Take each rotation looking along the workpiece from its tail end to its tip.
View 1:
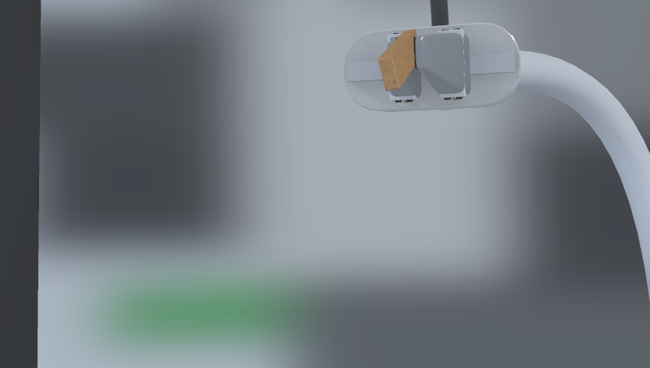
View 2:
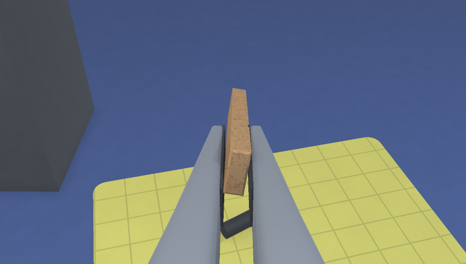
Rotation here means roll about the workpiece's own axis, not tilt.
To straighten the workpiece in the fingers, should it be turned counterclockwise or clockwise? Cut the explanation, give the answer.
counterclockwise
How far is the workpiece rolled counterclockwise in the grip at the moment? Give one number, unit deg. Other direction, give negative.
-9
